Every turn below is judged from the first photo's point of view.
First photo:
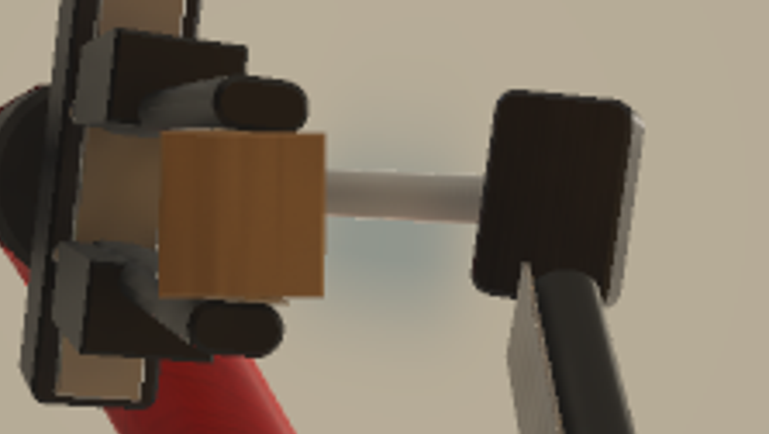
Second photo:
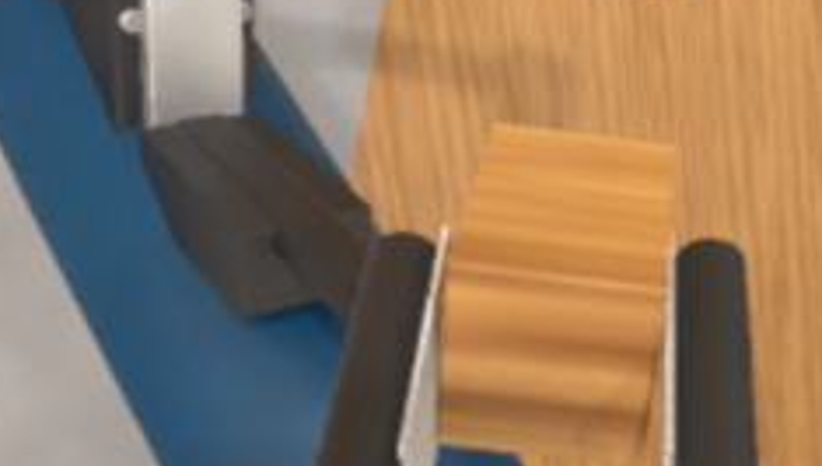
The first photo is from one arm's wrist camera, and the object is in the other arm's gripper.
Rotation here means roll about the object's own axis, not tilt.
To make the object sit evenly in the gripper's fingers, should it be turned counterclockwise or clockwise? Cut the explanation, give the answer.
Clockwise
